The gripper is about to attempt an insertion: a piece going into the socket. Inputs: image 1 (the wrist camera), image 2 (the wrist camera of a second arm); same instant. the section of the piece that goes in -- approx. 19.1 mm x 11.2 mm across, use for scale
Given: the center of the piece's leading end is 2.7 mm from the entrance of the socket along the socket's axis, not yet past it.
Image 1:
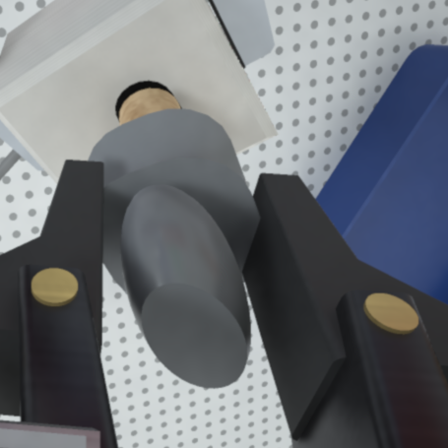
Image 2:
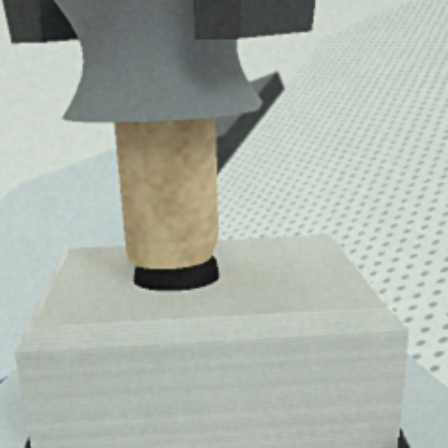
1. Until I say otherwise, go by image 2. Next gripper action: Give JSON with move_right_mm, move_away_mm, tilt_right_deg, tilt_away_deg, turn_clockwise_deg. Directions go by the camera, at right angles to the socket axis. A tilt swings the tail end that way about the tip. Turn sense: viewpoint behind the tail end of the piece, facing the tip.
{"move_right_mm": 0.0, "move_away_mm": 0.1, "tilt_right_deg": 0, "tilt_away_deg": 0, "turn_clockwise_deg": -9}
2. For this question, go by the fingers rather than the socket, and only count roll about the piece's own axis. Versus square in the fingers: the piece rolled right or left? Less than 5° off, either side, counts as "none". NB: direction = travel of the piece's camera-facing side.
Right
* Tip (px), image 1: (157, 130)
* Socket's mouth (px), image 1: (155, 123)
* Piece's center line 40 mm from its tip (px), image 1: (186, 291)
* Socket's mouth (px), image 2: (176, 269)
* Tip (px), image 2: (174, 249)
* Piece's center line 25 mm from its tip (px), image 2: (161, 38)
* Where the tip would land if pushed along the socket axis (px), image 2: (175, 269)
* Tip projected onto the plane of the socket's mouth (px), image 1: (155, 122)
